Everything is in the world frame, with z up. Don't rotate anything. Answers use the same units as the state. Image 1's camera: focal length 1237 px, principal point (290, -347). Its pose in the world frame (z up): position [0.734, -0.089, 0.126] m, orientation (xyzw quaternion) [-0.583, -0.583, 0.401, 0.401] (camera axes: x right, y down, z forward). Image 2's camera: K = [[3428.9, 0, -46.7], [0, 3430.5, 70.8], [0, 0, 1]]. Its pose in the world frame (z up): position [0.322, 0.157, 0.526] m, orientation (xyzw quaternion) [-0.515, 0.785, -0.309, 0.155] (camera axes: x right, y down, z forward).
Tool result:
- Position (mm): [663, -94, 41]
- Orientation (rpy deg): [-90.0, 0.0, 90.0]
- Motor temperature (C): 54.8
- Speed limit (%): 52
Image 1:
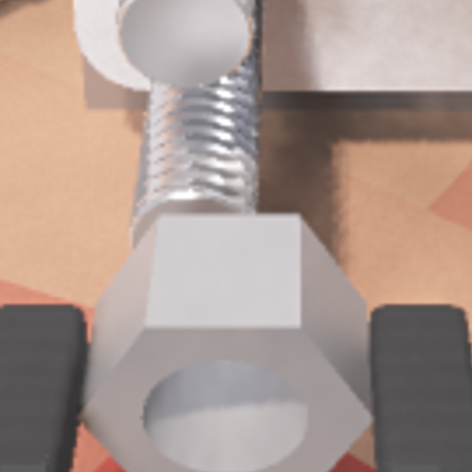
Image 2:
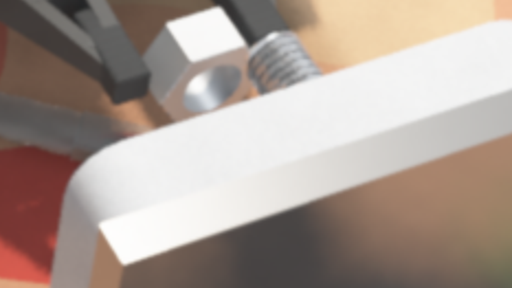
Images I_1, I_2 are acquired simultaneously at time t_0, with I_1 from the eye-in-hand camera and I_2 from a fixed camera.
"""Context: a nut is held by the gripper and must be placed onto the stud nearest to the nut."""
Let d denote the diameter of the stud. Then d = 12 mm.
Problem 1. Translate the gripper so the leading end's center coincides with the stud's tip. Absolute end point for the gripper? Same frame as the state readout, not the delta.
[653, -98, 37]

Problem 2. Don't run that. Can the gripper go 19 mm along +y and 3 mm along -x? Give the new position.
[660, -75, 41]

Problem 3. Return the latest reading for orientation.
[-90.0, 0.0, 90.0]
